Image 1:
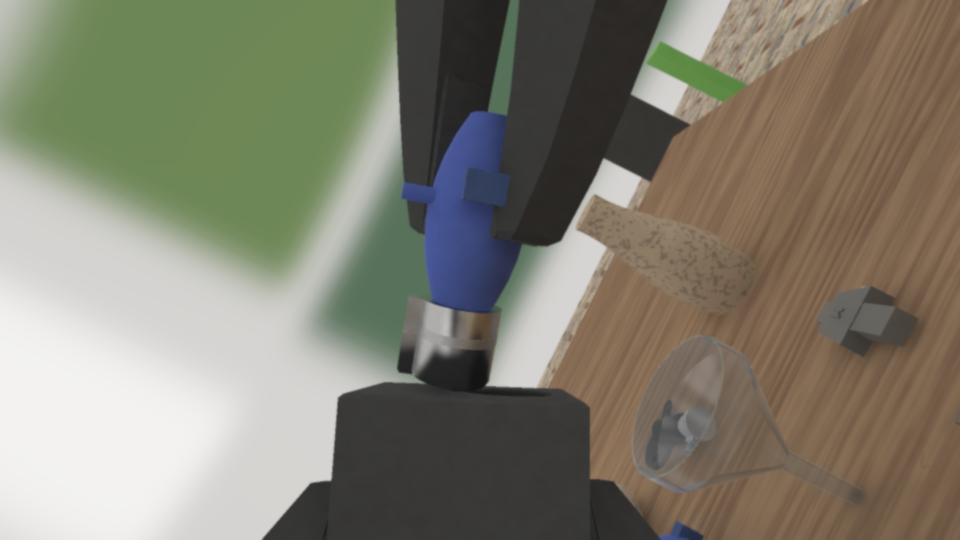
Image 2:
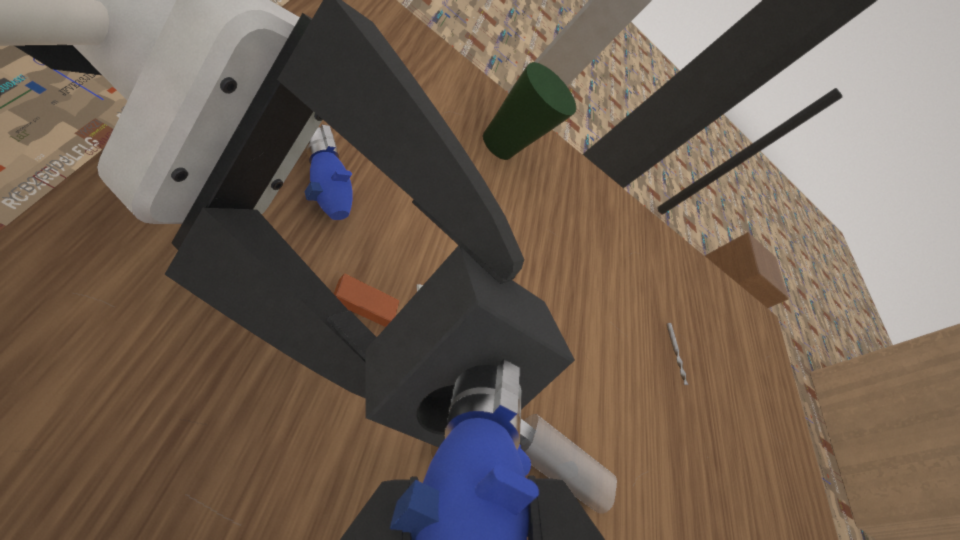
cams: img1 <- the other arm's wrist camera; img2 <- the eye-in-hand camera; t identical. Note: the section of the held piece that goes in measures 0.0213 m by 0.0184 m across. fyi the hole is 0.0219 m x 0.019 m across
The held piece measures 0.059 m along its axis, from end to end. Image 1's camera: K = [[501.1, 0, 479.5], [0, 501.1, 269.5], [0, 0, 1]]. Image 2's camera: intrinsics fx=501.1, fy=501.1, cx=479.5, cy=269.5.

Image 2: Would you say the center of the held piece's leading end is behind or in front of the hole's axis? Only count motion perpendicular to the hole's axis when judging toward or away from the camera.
In front

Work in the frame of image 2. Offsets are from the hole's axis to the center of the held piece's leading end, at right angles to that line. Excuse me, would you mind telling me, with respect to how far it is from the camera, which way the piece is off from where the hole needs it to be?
Too near the camera

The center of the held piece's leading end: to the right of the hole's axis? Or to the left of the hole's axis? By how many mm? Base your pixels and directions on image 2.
11.1 mm right

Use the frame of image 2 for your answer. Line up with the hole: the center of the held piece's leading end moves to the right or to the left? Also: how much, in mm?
11.1 mm left

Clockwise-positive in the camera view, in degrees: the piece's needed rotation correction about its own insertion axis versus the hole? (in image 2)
10°

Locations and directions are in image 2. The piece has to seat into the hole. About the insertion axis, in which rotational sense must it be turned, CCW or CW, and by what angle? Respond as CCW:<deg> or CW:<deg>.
CW:10

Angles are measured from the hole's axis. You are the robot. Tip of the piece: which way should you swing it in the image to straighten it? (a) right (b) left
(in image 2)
b

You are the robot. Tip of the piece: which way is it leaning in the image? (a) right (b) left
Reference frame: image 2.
a

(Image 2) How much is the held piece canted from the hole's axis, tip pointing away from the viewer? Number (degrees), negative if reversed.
6

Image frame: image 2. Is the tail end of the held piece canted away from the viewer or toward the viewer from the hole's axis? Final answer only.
Toward

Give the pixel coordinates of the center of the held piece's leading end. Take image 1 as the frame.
x=449, y=376

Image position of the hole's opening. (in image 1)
x=508, y=392

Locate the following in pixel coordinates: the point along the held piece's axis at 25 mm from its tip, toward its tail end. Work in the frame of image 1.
x=468, y=269

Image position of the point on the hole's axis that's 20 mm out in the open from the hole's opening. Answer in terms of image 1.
x=510, y=303

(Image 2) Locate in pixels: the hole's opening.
x=451, y=410

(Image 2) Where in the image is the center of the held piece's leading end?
x=487, y=389

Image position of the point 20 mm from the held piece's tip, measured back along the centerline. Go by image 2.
x=480, y=448

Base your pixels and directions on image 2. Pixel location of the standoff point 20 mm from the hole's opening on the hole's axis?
x=463, y=471

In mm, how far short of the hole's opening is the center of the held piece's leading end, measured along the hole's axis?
3.0 mm

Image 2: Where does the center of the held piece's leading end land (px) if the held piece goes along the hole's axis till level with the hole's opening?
x=485, y=381

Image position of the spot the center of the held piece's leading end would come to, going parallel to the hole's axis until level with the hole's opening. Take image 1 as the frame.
x=448, y=389

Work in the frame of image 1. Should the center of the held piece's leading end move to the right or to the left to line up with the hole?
Right

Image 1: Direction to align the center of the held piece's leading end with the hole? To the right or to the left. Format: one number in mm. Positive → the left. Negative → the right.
-13.5
